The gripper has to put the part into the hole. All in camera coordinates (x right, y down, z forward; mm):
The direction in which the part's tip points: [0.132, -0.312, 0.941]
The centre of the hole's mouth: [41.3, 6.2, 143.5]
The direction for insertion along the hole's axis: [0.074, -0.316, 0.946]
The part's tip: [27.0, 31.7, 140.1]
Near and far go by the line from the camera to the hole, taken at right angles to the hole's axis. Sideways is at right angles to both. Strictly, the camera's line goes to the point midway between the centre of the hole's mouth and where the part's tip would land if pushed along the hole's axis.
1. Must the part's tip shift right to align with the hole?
Yes

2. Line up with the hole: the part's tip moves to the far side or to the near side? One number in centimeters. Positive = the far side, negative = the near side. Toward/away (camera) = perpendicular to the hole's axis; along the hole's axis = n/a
-1.67

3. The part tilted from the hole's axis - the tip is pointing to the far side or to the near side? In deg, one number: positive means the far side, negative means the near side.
1

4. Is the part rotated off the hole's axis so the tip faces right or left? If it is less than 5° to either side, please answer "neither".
neither
